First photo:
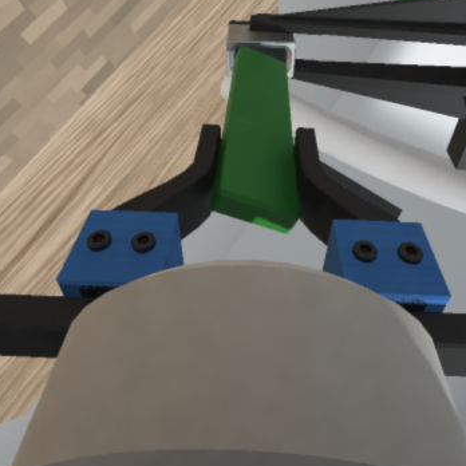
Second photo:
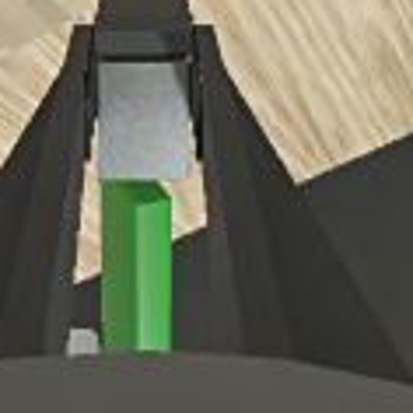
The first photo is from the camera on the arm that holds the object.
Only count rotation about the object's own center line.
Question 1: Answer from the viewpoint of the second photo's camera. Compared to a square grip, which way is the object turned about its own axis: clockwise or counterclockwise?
counterclockwise
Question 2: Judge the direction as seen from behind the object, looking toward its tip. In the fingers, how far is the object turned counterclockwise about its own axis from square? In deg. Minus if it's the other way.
-21
